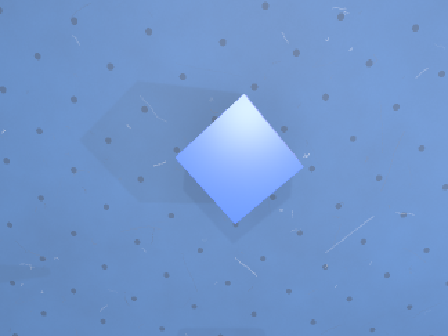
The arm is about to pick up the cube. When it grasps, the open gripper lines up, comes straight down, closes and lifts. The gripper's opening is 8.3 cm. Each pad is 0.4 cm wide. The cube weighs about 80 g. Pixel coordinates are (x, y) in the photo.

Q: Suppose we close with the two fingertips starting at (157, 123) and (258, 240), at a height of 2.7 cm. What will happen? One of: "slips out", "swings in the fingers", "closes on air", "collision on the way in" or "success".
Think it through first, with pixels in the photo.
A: Way in: clear.
The fingers overlap it by 1.8 cm from their tips.
Width at the pads: 4.4 cm
Once gripped, the pads press on it head-on.
Weight: about 80 g
Center of mass: (240, 156), 2.2 cm horizontally from the middle of where it's gripped
The pads can hold that.
Answer: success
